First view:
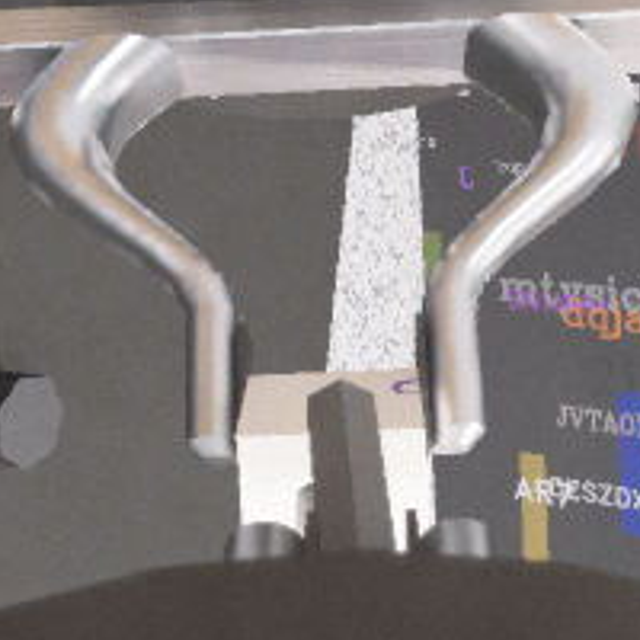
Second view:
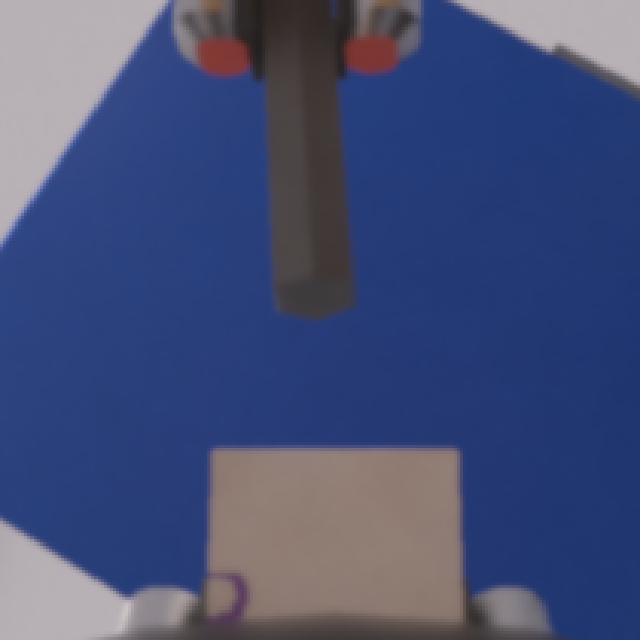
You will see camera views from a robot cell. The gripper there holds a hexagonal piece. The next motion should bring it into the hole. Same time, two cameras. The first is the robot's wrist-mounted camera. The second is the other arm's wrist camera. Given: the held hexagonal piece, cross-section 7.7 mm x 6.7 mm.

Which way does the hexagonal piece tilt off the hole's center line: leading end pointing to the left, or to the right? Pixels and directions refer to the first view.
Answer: Left
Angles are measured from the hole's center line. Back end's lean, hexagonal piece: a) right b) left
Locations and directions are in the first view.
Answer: a
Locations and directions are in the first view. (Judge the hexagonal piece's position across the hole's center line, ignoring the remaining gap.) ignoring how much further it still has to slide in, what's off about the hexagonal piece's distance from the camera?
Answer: it's too close
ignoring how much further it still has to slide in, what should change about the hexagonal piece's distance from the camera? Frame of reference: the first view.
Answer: make it farther
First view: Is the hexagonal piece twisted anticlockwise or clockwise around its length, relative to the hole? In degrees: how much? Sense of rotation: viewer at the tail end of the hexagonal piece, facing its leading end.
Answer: Clockwise, 2 deg
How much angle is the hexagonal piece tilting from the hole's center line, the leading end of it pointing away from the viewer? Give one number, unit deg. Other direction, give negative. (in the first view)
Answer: -13
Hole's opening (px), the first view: [326, 509]
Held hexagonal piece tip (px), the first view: [340, 409]
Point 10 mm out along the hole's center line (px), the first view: [324, 553]
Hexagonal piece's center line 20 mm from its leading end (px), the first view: [354, 540]
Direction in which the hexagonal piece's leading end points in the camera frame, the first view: [-0.07, -0.38, 0.92]
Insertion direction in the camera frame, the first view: [0.00, -0.17, 0.99]
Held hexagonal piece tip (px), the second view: [315, 299]
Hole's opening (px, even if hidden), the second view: [345, 468]
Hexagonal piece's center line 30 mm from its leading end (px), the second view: [298, 31]
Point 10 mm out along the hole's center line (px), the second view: [345, 363]
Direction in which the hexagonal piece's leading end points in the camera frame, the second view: [0.06, 0.84, -0.55]
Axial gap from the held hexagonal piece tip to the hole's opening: 11.2 mm
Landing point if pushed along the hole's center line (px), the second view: [314, 432]
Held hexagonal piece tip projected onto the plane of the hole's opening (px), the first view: [341, 370]
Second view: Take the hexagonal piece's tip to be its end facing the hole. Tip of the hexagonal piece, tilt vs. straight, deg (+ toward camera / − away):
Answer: 13°
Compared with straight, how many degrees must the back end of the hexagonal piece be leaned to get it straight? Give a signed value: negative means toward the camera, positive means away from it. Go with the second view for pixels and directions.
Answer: -13°
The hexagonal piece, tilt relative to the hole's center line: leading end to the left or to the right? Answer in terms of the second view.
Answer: Right
